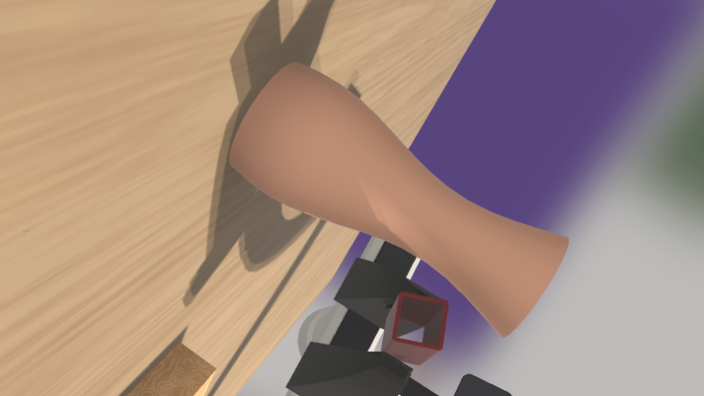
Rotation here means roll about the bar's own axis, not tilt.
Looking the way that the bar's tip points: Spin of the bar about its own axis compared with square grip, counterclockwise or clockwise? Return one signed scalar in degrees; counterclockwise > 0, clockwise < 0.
-17
